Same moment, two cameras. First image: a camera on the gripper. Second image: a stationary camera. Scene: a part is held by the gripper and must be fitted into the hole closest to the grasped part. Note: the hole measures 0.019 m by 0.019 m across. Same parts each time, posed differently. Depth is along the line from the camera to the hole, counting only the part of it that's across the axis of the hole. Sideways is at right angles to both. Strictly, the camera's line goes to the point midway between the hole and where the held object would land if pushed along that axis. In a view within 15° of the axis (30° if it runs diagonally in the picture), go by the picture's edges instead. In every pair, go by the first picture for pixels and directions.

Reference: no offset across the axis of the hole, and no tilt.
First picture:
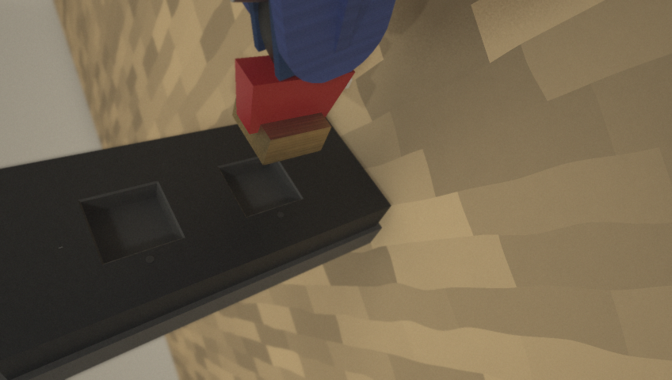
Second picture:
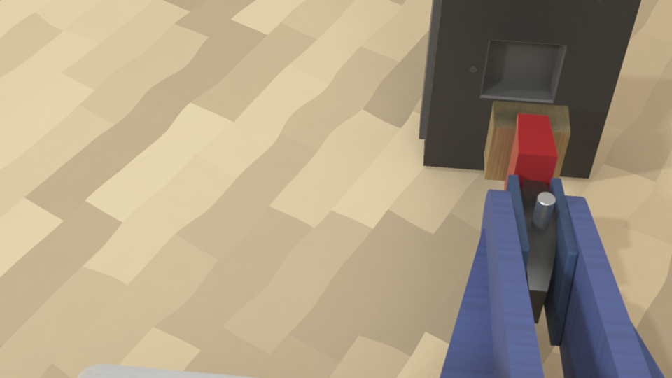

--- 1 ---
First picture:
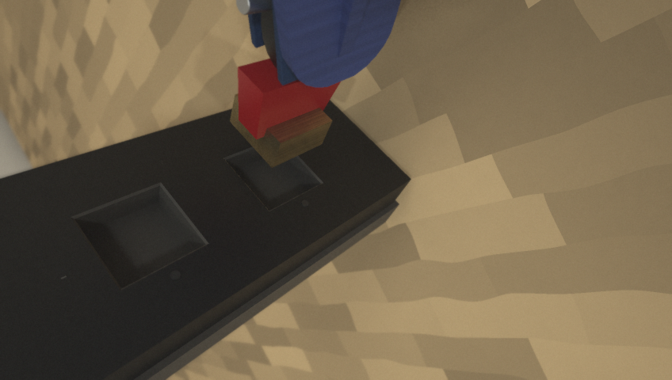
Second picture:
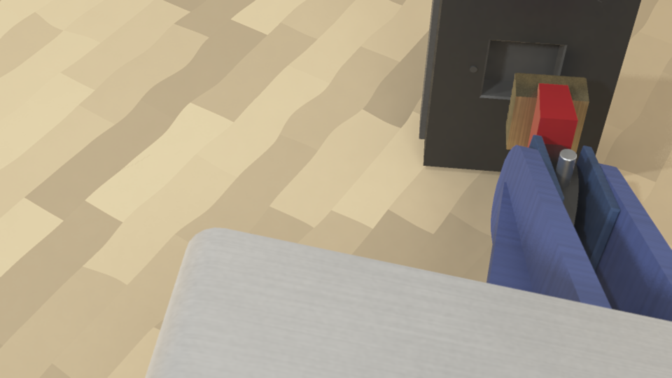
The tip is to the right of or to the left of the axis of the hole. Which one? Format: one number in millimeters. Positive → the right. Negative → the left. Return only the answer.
-3.0

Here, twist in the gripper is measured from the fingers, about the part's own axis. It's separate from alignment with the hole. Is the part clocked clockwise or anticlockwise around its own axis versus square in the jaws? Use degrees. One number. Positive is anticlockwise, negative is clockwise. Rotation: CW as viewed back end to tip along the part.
+11
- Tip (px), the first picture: (276, 135)

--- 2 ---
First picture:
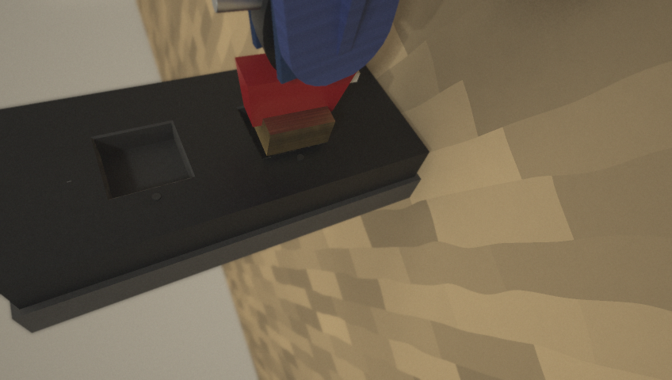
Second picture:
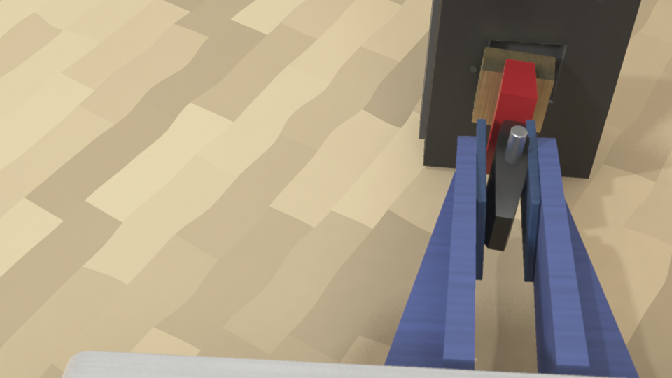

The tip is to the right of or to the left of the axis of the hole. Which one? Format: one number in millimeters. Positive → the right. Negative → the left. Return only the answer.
+1.1

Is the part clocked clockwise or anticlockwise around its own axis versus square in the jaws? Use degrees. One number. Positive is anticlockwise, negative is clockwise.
-7
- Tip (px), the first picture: (285, 124)

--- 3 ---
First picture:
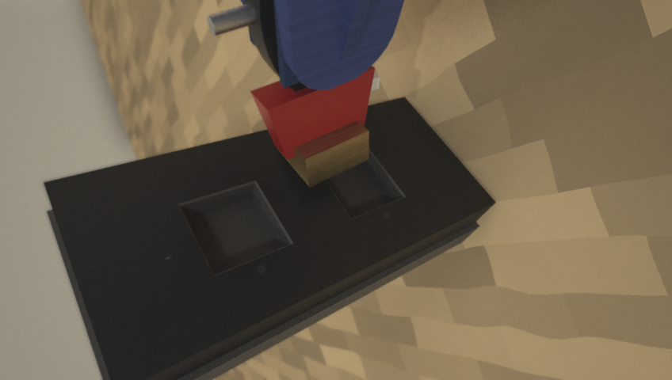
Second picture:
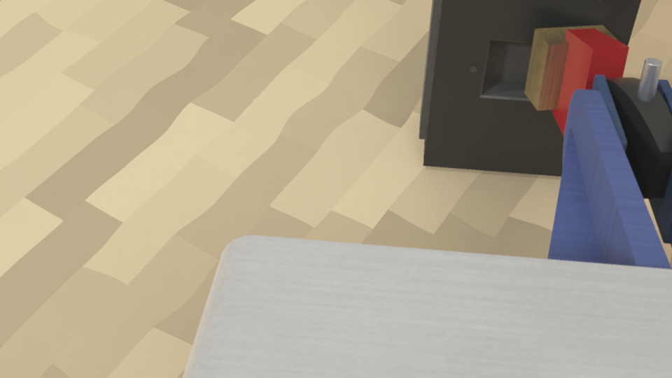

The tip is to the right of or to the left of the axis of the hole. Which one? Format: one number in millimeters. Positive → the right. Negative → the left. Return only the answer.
-12.4

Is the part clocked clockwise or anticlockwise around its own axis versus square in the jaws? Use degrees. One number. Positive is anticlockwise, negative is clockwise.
0
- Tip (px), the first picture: (322, 155)
